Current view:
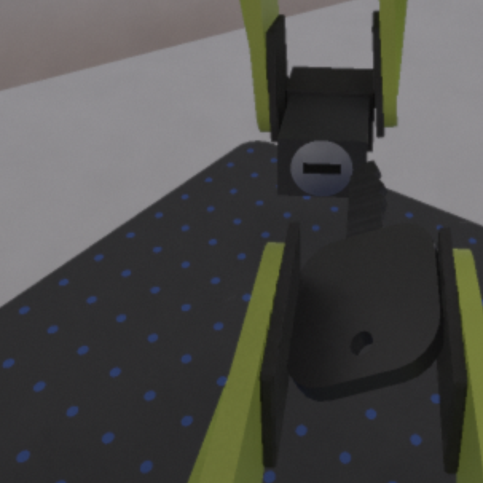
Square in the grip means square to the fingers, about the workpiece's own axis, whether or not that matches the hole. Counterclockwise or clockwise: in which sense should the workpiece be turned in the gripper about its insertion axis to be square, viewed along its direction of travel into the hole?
Clockwise

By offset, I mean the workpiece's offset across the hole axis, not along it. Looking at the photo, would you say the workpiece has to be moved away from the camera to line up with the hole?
Yes

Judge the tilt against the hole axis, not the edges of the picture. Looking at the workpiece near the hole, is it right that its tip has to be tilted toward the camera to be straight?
No

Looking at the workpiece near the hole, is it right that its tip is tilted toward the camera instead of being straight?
Yes

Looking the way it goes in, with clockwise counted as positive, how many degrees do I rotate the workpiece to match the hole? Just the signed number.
+22.4

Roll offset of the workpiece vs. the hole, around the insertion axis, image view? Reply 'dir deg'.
ccw 22.4

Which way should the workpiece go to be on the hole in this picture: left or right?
left

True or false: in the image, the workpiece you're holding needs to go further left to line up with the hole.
True

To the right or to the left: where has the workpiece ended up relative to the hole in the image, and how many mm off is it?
To the right, 11.1 mm
